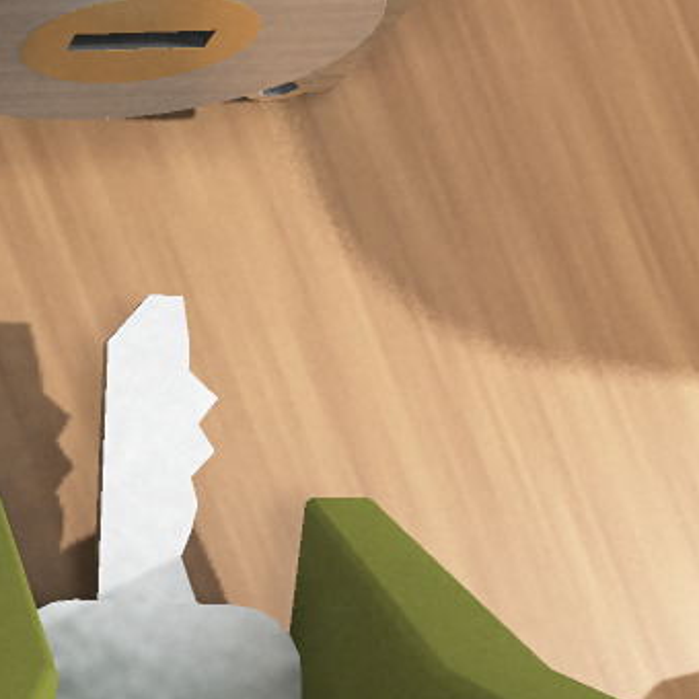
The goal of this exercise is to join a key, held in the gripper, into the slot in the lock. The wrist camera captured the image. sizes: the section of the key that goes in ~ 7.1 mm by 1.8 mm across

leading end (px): [163, 297]
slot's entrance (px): [140, 40]
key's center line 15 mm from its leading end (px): [153, 531]
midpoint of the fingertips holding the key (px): [140, 637]
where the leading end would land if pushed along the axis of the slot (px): [152, 142]
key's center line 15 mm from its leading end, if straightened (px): [178, 529]
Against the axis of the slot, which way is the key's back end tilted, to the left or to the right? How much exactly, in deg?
6 degrees left
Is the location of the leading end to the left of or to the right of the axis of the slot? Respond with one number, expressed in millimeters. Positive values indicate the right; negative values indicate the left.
0
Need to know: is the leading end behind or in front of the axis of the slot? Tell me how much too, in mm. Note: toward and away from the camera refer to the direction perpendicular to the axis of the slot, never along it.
19 mm behind
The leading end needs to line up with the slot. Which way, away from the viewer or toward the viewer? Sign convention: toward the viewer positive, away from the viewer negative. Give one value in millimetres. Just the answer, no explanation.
+19
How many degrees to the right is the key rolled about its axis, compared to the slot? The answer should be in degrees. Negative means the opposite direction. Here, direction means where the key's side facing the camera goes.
-3
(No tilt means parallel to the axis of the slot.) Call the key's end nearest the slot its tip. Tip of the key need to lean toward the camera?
No
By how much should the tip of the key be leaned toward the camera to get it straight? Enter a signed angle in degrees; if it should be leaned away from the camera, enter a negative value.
-5°
